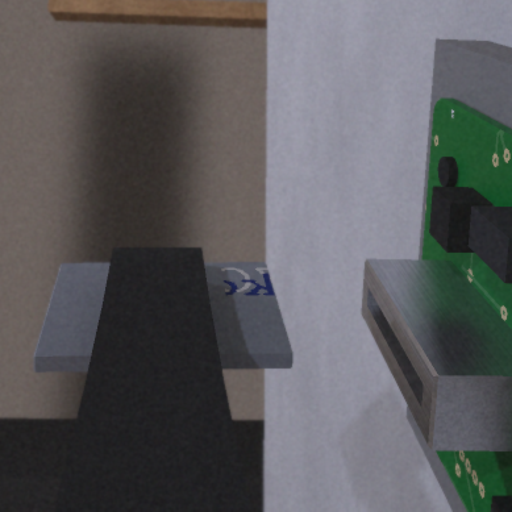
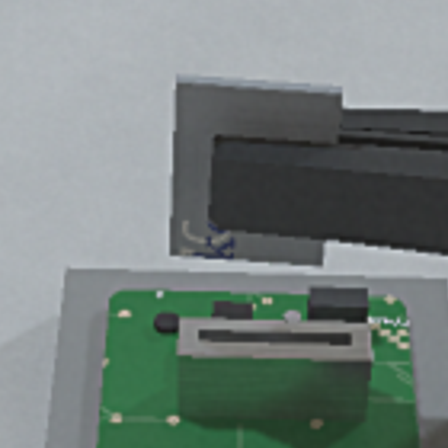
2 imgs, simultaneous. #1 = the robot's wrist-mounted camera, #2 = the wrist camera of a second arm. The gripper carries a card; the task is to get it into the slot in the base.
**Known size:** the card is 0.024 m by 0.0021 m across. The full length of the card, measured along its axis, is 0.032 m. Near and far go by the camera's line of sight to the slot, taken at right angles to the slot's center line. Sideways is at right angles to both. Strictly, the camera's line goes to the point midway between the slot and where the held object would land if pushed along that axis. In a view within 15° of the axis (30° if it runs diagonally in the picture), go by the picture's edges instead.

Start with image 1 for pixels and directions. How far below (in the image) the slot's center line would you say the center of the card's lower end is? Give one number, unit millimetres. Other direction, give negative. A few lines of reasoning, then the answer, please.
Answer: Leading end at (277, 309), slot at (391, 340)
Gap along the axis ≈ 14.9 mm
Pushed straight in, it lands at (381, 310)
Its miss has a component of 29.3 px toward the top of the picture
Scale that way ≈ 7.77 px/mm
Offset = 29.3 / 7.77 = 3.8 mm
So: -3.8
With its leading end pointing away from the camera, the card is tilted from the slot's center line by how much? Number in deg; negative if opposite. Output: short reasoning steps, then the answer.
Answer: Leading end at (277, 309)
30 mm back along its center line: (63, 311)
If it were straight, that would be at (64, 305)
The difference has a component of 0.3 px nearer to the camera
At about 0.96 px/mm, that's 0.3 / 0.96 = 0.3 mm
Its rear end leans asin(0.3 / 30) = 1° that way, so its leading end points further from the camera
So: +1
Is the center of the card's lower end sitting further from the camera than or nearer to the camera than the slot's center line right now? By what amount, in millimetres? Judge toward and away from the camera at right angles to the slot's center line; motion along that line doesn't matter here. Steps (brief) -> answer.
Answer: Image 1: leading end at (277, 309), slot at (391, 340)
Image 2: leading end at (246, 258), slot at (275, 337)
Let g be the gap along the axis, d the offset away from image 1's camera, and s the offset downward in image 1
s ≈ -3.8 mm
In image 1 it looks 15.3 mm out along the axis: 0.96 g + 0.28 d + 0.01 s = 15.3
In image 2 it looks -5.3 mm across the axis (right is positive): -0.85 d + 0.52 s = -5.3
Solving: g = 14.8 mm, d = 3.9 mm
So: 3.9 mm further
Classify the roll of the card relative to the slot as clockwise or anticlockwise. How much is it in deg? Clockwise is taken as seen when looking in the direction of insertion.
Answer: 3° clockwise
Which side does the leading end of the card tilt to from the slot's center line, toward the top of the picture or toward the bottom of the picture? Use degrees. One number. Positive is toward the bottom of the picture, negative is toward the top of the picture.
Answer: -1
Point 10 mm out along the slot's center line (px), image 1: (318, 339)
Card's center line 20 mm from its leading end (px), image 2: (254, 152)
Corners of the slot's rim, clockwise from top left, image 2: (198, 329), (351, 333), (352, 345), (197, 341)
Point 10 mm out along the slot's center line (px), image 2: (278, 289)
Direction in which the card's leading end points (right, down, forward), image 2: [-0.05, 0.71, 0.71]
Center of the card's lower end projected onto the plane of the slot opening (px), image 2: (242, 330)
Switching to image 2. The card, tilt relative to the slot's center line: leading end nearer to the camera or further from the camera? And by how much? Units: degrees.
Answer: 1° further
